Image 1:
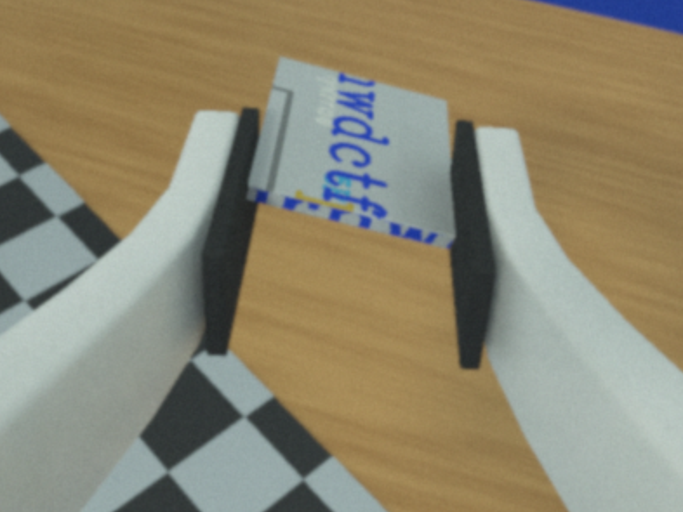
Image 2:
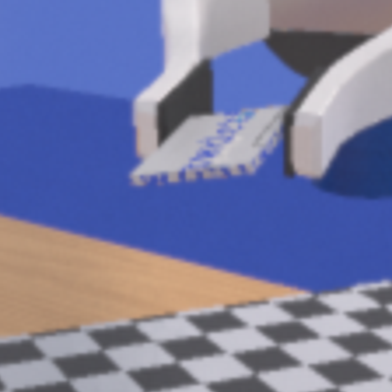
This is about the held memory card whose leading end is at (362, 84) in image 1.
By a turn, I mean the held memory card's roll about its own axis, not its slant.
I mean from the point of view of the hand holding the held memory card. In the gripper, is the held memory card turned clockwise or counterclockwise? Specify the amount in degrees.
12° clockwise
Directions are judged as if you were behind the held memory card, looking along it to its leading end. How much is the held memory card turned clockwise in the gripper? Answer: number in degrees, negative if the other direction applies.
12
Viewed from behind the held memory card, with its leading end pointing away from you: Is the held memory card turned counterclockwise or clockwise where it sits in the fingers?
clockwise
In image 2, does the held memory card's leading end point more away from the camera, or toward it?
toward
